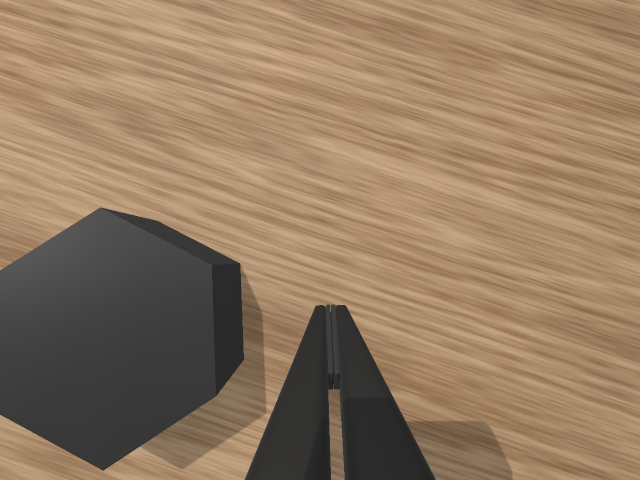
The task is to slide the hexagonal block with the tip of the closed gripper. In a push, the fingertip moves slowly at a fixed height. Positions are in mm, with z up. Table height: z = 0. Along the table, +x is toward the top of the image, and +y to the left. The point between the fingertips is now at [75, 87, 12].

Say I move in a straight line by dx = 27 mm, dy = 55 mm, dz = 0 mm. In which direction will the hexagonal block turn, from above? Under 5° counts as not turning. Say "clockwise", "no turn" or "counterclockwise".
counterclockwise

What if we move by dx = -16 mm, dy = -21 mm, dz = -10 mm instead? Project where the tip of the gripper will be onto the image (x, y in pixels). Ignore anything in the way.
[382, 347]

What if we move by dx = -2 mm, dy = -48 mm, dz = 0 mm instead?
[455, 318]

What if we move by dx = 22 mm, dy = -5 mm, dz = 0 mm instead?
[342, 254]
